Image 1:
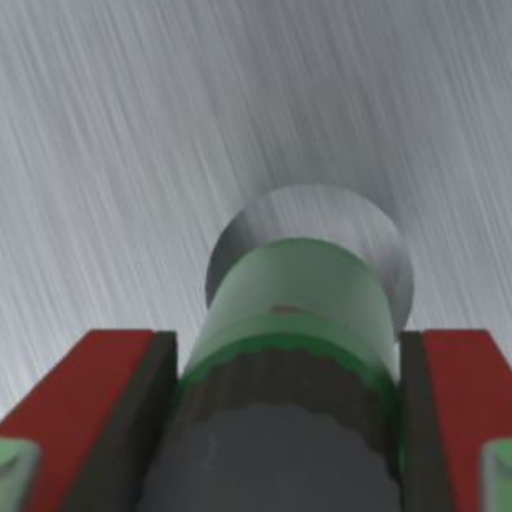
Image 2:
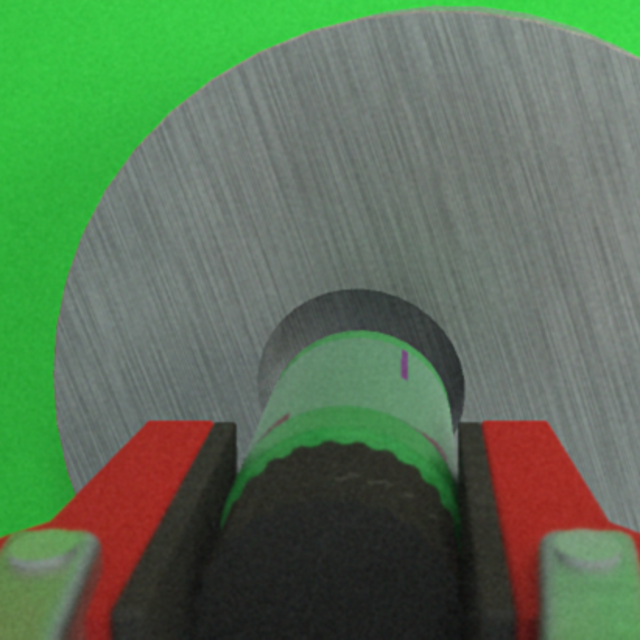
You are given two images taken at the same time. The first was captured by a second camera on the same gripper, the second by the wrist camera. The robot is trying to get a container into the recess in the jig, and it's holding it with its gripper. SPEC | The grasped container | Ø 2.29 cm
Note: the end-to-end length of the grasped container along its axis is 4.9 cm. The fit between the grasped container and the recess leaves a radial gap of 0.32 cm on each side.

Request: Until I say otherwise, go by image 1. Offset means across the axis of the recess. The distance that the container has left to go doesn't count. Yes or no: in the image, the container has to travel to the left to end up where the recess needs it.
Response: No
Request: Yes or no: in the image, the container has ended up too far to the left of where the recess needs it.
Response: Yes
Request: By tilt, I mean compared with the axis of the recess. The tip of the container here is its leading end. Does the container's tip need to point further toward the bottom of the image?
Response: Yes
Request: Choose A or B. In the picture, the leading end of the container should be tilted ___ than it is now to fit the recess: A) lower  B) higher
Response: A
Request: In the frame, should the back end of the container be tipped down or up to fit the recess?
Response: up
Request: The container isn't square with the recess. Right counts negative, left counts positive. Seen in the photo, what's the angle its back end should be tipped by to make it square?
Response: -5°
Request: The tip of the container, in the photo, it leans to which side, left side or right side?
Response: right
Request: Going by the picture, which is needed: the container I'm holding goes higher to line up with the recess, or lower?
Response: higher
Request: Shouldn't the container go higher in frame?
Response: Yes
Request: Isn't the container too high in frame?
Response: No
